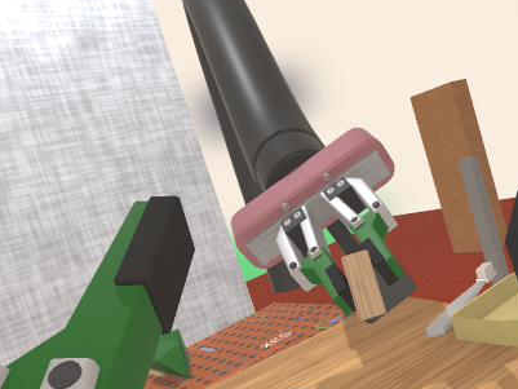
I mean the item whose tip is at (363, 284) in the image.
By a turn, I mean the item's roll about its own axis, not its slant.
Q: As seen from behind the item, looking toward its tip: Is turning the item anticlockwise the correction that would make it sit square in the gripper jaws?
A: No
